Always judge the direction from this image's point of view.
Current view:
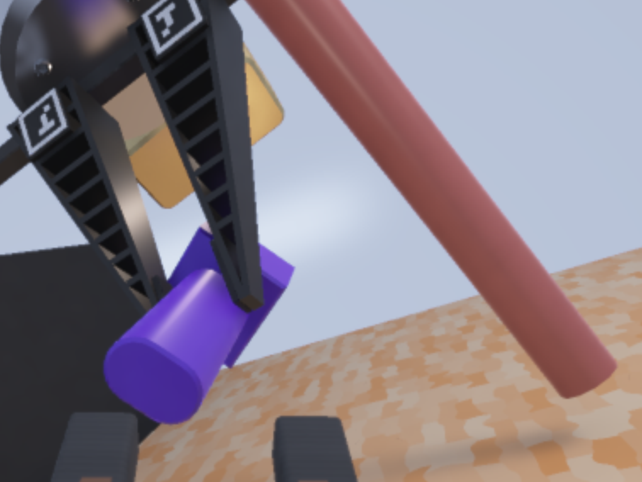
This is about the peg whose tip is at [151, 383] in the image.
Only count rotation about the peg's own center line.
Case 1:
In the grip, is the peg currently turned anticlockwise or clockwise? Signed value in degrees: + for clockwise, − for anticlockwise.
-26
